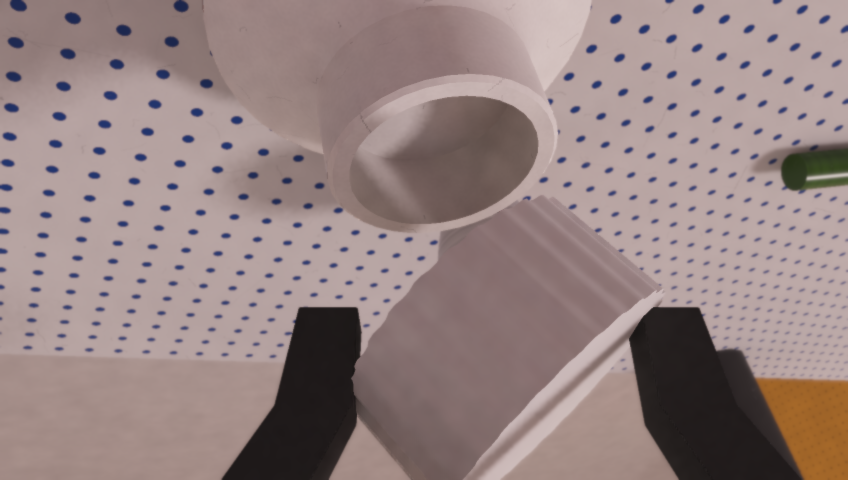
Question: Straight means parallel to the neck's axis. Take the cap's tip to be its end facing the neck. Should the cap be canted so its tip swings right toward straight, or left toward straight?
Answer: Right
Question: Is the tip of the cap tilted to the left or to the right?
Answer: The tip is tilted to the left.
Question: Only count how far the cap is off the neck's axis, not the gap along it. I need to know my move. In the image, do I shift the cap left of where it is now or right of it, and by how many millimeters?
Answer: Right of it, 3.9 mm
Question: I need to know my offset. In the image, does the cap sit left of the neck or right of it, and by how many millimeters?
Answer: Left of it, 3.9 mm
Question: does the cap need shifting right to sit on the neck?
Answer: yes
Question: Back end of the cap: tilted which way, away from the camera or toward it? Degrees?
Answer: Away from the camera, 8°
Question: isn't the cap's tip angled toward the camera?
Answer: yes
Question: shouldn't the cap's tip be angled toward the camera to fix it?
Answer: no
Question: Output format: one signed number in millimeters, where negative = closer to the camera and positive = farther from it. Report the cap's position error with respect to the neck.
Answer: 3.7
